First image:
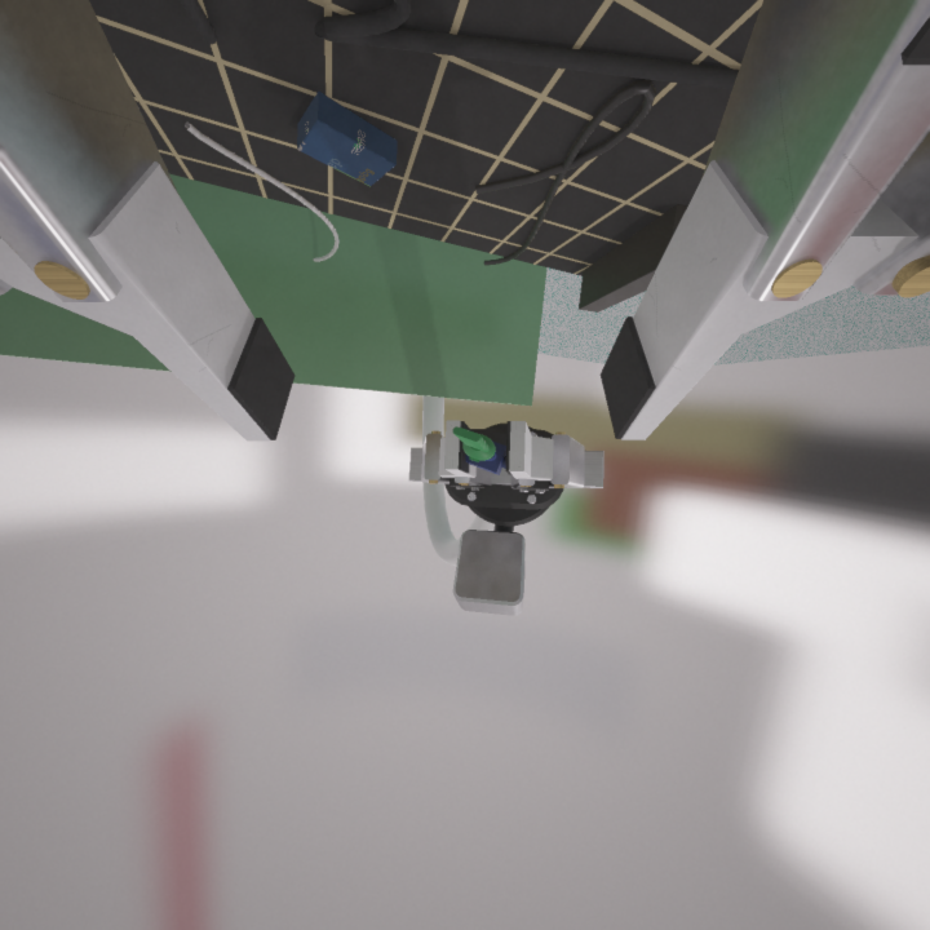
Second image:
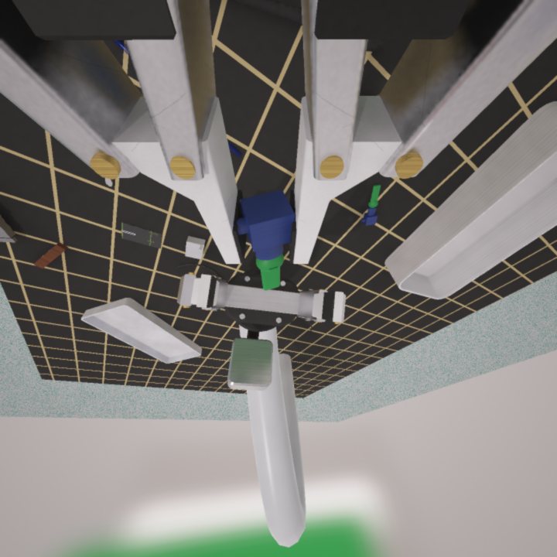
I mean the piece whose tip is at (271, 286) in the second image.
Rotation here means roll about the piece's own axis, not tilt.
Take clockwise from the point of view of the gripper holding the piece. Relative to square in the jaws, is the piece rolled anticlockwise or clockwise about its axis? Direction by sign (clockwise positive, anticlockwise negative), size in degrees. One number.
-19
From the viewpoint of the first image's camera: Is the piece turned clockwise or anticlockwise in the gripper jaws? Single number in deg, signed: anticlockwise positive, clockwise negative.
-19
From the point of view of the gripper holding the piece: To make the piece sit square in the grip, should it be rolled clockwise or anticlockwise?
clockwise
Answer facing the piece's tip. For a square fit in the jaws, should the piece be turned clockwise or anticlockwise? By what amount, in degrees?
anticlockwise, 19°
